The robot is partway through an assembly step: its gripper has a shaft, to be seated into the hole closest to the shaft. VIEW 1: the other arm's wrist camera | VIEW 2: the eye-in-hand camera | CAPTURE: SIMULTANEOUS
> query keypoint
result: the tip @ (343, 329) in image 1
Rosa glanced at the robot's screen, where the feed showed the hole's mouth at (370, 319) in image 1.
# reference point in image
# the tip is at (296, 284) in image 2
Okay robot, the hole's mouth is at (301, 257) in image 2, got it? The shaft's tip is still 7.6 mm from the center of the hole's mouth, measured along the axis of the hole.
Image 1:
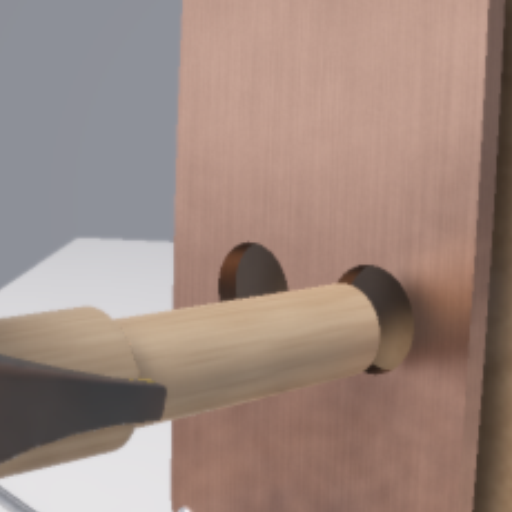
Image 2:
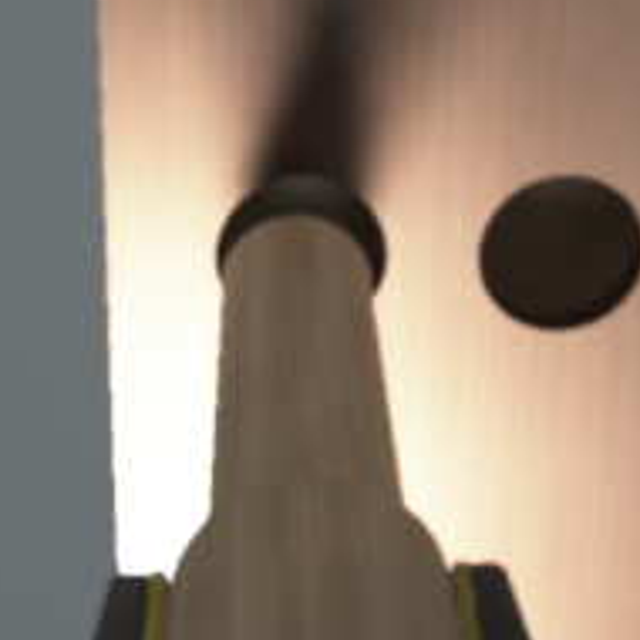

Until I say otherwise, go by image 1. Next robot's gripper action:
It's lined up and straight, so push it straight in.
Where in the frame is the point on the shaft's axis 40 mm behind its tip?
(156, 367)
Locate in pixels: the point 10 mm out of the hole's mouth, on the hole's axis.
(330, 327)
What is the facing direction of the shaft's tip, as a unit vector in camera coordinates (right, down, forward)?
[0.65, -0.05, 0.76]
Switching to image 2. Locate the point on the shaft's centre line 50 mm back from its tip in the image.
(310, 591)
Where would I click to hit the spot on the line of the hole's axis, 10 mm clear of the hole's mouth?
(304, 298)
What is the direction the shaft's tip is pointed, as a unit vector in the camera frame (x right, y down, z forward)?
[-0.09, -0.32, 0.94]
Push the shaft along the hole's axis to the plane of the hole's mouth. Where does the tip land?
(294, 253)
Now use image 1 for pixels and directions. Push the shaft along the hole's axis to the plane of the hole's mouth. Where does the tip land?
(373, 323)
